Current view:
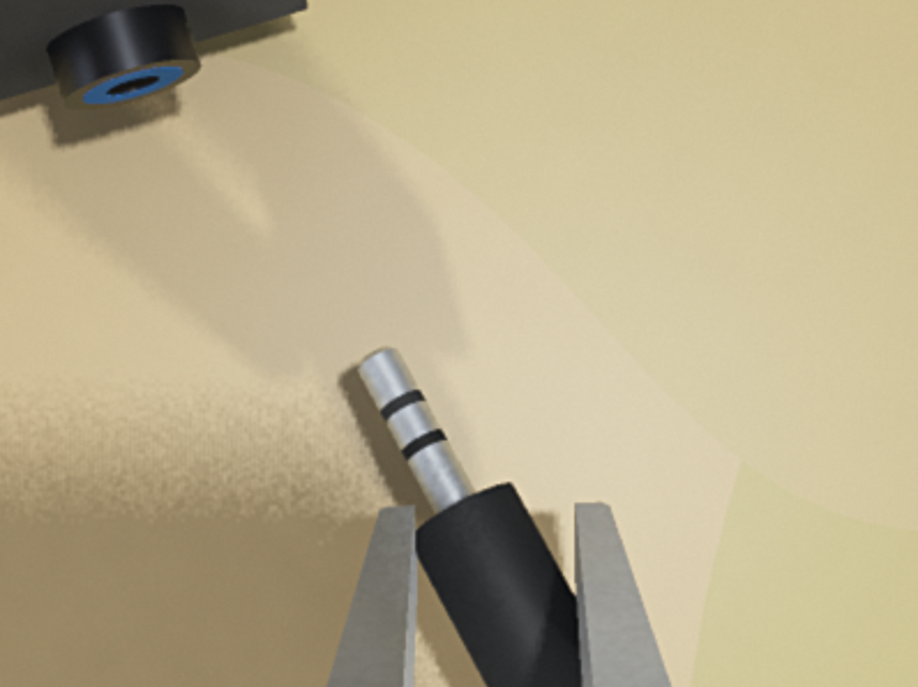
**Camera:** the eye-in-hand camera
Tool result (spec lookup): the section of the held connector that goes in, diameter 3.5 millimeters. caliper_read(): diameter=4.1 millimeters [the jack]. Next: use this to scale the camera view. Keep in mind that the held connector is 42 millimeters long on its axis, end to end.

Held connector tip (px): [375, 354]
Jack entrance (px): [132, 85]
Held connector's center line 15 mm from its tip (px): [467, 524]
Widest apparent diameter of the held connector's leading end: 32 px
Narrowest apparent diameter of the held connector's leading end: 8 px
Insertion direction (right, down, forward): [-0.30, -0.95, 0.06]
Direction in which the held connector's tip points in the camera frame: [-0.47, -0.85, 0.24]
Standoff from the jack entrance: 2.4 cm
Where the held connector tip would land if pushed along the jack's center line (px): [282, 62]

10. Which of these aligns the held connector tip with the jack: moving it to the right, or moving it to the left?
Left

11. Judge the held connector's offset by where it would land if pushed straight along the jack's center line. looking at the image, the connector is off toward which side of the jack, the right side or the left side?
the right side

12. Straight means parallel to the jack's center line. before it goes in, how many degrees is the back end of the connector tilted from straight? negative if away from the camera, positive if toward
+12°

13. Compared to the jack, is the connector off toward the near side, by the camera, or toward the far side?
Toward the far side, 7 mm.

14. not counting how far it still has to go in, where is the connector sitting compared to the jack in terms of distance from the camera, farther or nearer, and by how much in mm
farther, 7 mm

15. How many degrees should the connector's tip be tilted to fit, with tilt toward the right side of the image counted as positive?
10°

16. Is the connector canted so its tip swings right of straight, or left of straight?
Left
